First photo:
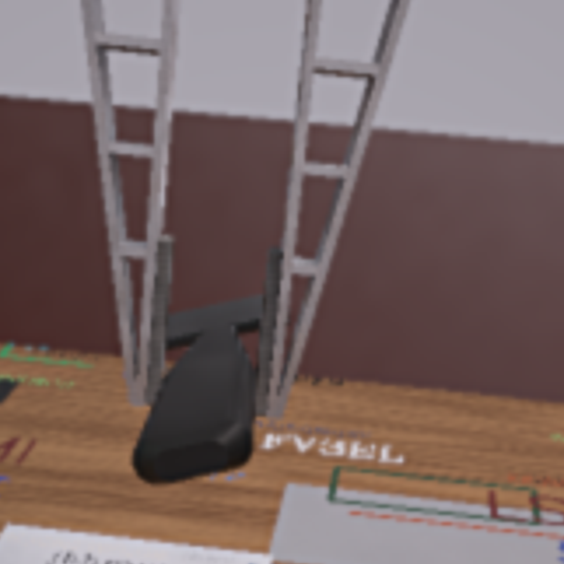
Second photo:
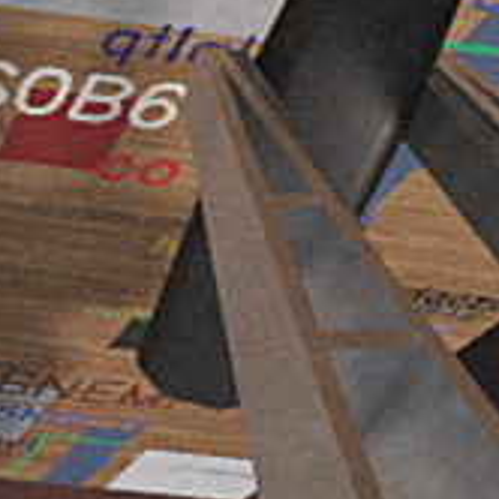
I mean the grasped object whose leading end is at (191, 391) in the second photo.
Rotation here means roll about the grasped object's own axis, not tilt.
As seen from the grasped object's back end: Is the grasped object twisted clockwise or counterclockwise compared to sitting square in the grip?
clockwise
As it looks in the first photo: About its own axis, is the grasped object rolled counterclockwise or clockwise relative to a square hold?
counterclockwise
